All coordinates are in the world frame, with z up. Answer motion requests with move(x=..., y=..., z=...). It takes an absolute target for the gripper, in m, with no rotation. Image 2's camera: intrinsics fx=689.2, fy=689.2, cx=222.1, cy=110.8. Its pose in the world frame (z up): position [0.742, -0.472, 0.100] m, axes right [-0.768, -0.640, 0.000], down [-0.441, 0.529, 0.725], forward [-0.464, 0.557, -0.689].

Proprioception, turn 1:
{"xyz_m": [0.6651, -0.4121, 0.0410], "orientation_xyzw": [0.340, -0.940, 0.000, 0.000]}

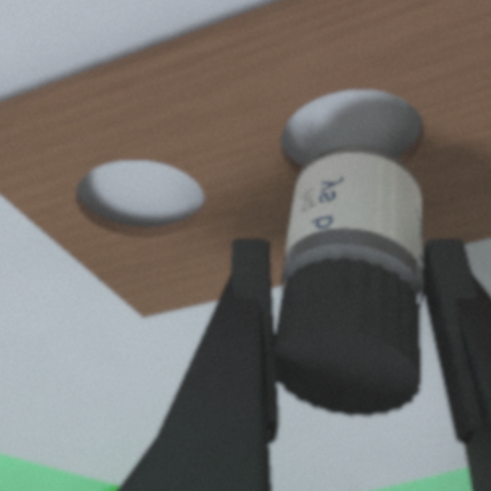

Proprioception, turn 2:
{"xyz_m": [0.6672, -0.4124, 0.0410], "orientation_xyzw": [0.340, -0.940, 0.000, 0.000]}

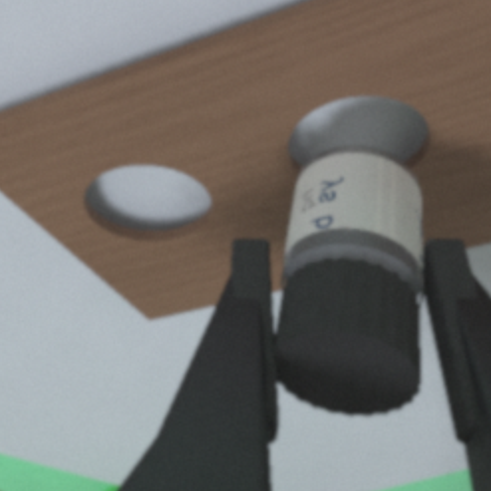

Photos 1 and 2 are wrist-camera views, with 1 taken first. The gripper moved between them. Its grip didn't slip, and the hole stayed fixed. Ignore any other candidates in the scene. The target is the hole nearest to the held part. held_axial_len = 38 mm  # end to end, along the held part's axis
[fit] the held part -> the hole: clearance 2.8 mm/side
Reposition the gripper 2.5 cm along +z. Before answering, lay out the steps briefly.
Now at [0.6672, -0.4124, 0.0410]
Move by [0.0000, 0.0000, 0.0250]
x: 0.6672 + 0.0000 = 0.6672
y: -0.4124 + 0.0000 = -0.4124
z: 0.0410 + 0.0250 = 0.0660
So: move(x=0.6672, y=-0.4124, z=0.0660)
